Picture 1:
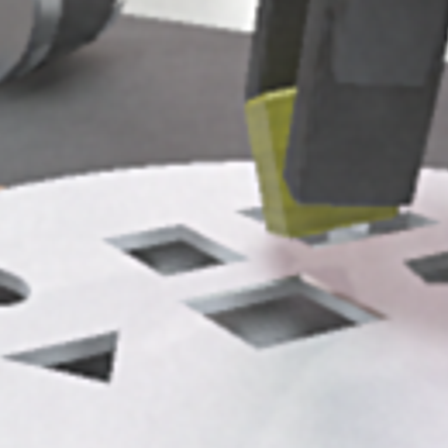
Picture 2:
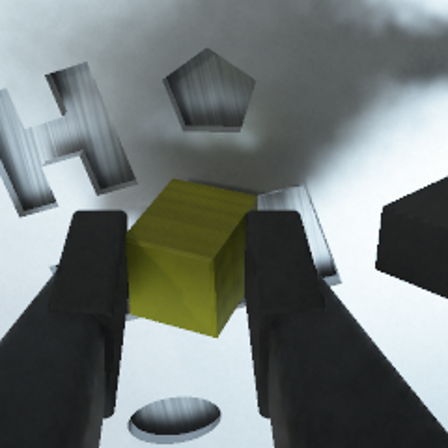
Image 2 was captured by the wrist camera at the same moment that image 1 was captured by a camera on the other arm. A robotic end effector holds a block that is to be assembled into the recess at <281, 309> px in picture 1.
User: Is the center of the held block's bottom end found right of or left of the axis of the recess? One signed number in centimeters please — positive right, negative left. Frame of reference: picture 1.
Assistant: 0.68
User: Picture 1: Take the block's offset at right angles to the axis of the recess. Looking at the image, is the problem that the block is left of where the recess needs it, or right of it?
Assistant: It's right of it.
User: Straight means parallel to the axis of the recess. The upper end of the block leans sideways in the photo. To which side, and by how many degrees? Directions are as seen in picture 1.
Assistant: Left, 11°
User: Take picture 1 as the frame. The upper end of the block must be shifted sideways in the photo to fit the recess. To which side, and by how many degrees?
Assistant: Right, 11°
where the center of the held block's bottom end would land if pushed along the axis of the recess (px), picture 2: (224, 201)
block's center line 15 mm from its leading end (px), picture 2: (182, 271)
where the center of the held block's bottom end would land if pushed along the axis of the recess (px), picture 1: (328, 284)
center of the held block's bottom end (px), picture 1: (330, 226)
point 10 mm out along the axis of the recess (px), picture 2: (263, 274)
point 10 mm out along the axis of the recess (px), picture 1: (282, 242)
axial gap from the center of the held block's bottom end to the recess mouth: 0.91 cm
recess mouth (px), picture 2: (269, 247)
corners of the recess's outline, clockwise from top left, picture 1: (183, 301), (301, 275), (384, 317), (259, 347)
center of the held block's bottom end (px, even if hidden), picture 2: (217, 223)
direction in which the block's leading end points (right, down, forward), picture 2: [0.42, -0.43, 0.80]
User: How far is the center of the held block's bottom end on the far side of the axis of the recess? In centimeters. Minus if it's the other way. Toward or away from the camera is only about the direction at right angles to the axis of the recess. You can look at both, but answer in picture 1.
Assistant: 1.07
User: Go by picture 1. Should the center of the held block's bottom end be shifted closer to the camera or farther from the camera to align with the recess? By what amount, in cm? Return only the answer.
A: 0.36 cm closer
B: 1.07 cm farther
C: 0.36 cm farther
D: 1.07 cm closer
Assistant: D
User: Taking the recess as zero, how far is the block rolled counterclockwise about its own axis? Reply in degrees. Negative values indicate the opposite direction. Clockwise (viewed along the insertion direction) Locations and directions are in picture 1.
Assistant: -21
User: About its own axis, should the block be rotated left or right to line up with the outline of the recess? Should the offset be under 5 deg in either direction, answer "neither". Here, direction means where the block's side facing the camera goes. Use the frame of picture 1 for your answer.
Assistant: right
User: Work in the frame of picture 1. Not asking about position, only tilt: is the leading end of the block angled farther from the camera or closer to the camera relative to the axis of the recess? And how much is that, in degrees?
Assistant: 13 deg closer
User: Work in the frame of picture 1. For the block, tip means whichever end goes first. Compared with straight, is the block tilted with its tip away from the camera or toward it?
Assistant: It's tilted with its tip toward the camera.
